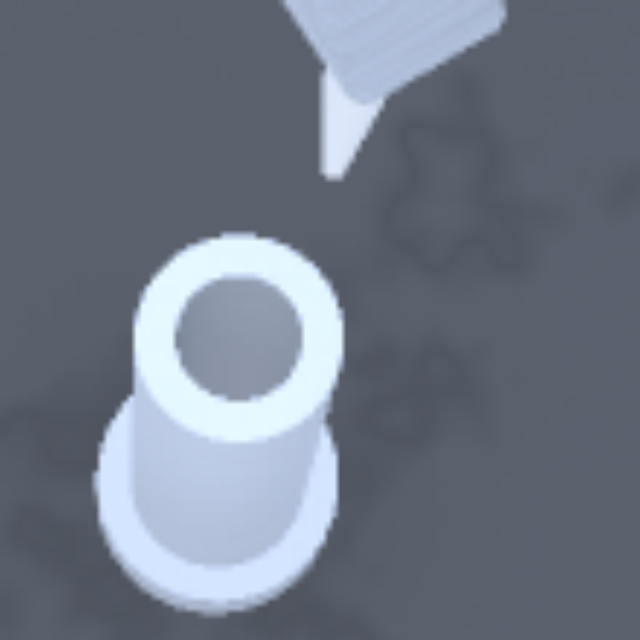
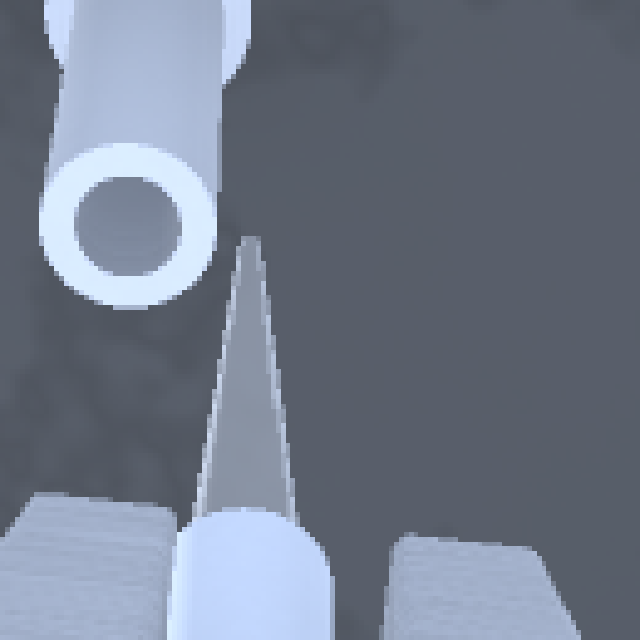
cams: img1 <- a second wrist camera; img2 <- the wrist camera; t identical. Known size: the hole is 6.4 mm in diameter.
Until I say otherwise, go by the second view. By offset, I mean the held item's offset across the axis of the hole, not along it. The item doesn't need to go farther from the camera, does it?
Yes, it does.
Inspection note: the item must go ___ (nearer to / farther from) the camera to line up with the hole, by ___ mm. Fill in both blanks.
Farther from, 3.0 mm
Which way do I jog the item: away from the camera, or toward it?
away
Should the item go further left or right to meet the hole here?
left
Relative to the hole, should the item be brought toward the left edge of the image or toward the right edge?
It should be brought toward the left edge.
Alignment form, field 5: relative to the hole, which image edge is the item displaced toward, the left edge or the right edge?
Right edge
